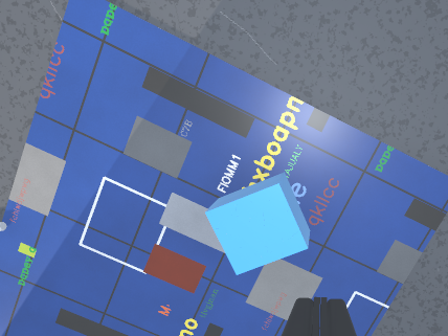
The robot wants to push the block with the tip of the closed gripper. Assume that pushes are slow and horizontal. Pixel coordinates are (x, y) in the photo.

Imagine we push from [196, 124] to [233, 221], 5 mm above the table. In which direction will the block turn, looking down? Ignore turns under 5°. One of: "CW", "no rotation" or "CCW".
CCW
